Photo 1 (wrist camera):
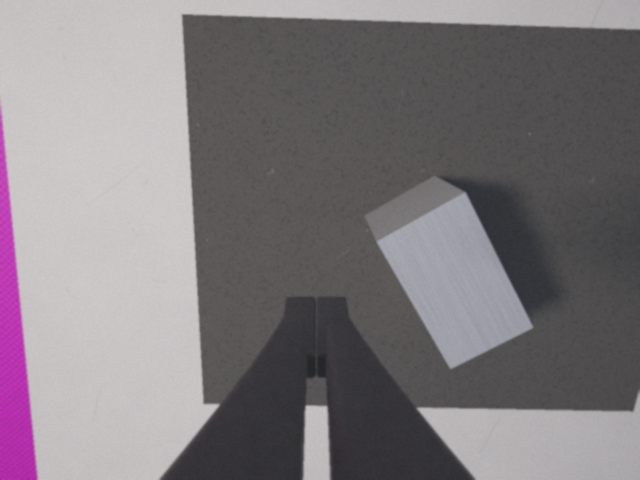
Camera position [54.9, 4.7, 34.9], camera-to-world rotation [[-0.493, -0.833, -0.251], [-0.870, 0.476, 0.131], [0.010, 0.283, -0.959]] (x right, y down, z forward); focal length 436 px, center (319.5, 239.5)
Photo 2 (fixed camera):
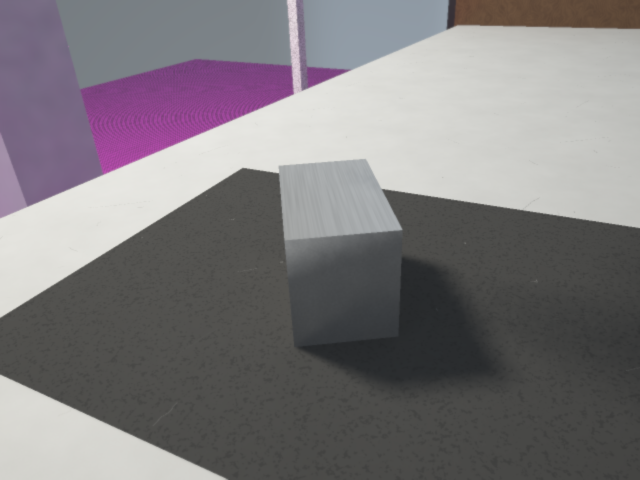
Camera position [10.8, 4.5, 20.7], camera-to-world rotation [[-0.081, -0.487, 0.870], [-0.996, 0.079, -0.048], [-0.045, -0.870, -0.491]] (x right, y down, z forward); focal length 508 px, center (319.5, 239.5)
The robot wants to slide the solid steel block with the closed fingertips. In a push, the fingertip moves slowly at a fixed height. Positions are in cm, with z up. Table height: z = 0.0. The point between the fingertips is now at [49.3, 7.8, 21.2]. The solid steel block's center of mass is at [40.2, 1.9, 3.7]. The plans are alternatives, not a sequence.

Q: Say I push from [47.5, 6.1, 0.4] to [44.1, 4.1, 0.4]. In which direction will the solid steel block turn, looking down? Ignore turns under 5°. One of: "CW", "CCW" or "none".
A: none

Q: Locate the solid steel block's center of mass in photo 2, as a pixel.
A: [333, 243]

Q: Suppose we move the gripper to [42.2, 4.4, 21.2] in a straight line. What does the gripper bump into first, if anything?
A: Nothing

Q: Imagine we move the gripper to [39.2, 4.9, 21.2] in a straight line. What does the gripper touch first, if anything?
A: Nothing
